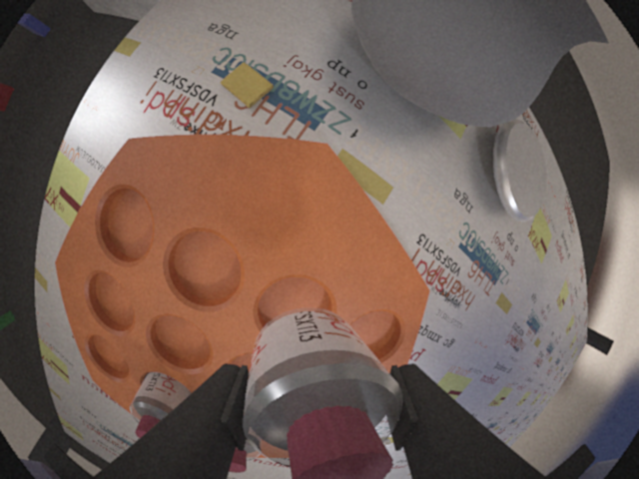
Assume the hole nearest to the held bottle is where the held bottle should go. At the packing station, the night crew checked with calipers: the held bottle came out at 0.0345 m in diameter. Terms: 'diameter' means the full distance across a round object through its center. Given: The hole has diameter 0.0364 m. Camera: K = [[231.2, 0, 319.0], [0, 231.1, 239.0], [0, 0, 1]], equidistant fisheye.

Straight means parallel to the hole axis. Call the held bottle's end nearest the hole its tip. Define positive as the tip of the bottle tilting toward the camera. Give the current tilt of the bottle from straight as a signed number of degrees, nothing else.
-8

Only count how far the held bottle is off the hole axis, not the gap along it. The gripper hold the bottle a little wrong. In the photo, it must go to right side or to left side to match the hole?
Left side

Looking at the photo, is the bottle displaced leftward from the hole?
No

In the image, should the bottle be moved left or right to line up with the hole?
Left

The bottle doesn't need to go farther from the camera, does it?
Yes, it does.

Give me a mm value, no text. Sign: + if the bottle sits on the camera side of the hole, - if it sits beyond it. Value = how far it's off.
5

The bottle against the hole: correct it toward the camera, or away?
away
